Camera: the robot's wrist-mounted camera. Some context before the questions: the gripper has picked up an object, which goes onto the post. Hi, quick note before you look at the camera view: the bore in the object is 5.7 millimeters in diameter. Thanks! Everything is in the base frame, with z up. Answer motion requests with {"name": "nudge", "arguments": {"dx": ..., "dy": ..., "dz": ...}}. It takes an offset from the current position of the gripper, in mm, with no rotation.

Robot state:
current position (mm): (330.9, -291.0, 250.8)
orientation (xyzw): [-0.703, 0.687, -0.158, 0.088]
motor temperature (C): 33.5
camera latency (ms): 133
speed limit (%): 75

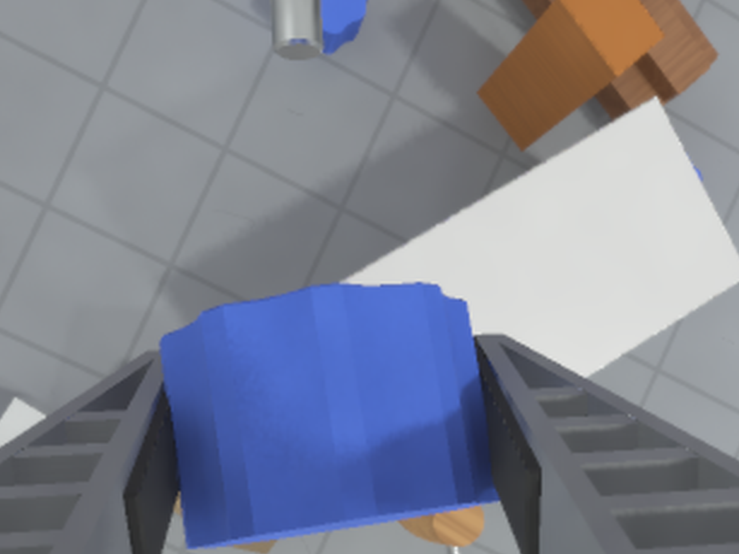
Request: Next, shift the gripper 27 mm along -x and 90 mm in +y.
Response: {"name": "nudge", "arguments": {"dx": -27.0, "dy": 90.0, "dz": 0.0}}
